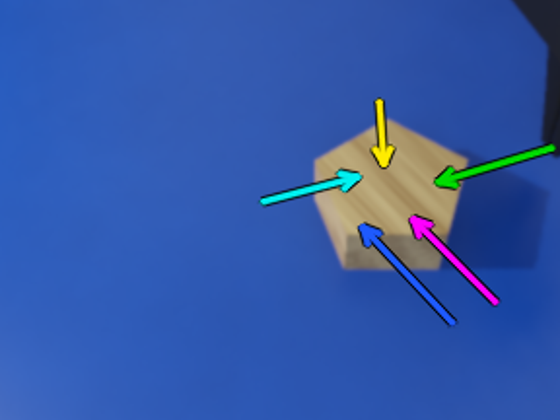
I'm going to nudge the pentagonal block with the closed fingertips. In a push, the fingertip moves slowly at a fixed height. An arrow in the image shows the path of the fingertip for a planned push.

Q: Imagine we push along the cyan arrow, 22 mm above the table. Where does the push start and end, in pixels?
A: From (263, 201) to (357, 177)

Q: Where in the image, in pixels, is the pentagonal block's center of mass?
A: (390, 198)

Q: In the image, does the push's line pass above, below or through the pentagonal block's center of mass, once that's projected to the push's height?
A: Above it

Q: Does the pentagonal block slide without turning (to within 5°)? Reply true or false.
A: false
